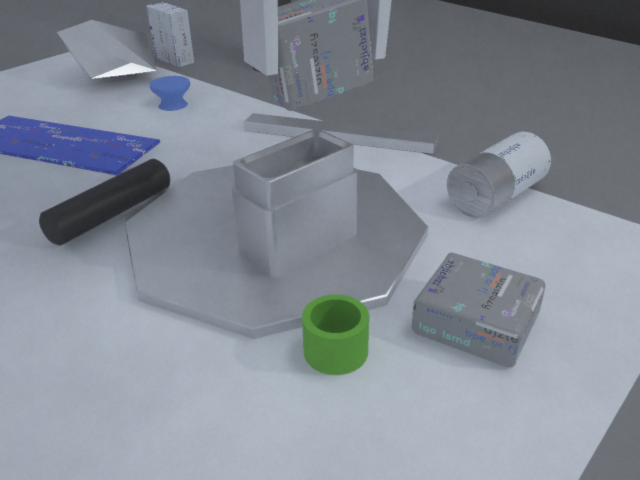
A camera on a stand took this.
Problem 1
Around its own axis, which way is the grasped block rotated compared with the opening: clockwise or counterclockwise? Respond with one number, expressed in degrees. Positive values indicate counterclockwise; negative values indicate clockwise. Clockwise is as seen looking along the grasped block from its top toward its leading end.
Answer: -14
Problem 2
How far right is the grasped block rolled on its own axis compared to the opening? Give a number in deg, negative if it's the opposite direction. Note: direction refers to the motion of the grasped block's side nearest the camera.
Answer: -14
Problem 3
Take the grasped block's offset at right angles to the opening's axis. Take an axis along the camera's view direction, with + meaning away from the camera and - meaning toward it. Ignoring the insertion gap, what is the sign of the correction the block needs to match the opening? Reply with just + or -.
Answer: -
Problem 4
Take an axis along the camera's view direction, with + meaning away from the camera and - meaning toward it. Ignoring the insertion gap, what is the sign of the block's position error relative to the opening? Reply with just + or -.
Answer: +
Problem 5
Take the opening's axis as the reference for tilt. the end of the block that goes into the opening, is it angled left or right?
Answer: right
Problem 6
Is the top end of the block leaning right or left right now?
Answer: Left
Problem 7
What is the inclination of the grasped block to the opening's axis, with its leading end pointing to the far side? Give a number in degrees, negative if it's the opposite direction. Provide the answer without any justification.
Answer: 5
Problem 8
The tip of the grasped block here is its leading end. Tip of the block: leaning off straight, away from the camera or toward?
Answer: Away
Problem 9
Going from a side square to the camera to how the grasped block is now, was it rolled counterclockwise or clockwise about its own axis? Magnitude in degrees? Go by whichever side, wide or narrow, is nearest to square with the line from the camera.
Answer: Counterclockwise, 25°
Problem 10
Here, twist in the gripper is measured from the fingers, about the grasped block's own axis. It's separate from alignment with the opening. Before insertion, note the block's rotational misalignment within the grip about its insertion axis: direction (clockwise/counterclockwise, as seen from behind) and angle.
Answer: Clockwise, 2°
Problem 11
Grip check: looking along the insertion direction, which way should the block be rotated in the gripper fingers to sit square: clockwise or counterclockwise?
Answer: Counterclockwise
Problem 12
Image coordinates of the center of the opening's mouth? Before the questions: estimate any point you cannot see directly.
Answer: (294, 153)
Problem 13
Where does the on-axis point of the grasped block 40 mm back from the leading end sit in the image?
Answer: (312, 8)
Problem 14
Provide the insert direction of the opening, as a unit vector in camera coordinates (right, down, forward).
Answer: [0.02, 0.84, 0.55]
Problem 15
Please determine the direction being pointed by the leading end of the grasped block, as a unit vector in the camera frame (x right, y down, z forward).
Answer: [0.13, 0.78, 0.61]
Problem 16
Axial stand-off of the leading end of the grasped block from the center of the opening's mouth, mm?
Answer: 26.7 mm
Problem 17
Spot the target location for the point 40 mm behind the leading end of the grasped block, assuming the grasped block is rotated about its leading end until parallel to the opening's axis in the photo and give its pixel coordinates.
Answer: (322, 5)
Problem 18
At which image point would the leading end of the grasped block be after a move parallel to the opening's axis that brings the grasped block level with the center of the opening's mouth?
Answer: (324, 139)
